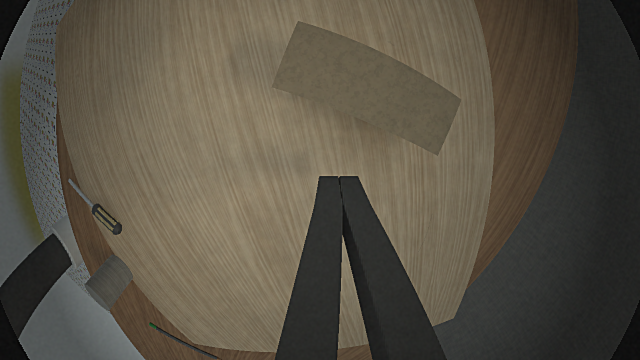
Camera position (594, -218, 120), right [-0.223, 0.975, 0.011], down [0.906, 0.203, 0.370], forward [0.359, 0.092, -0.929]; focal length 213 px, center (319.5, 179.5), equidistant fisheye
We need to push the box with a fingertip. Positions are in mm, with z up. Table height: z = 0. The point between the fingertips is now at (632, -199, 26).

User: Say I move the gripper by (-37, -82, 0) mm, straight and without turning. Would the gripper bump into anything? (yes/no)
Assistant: no
